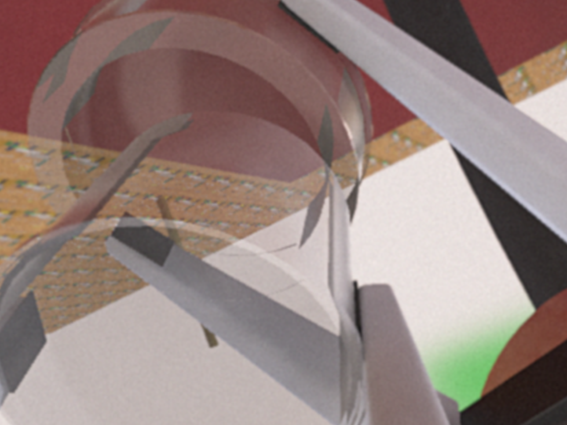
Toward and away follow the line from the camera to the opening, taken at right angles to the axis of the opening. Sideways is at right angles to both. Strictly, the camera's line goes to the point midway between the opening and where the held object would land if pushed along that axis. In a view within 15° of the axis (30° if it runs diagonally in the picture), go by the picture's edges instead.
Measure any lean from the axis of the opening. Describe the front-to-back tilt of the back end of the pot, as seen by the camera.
Leaning toward the camera

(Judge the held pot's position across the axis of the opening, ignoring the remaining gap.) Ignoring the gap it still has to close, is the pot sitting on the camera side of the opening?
No

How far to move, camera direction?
2 mm toward the camera.

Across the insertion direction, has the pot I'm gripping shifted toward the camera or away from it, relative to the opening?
It has shifted away from the camera.

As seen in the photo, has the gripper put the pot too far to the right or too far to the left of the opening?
It has put it too far to the right.
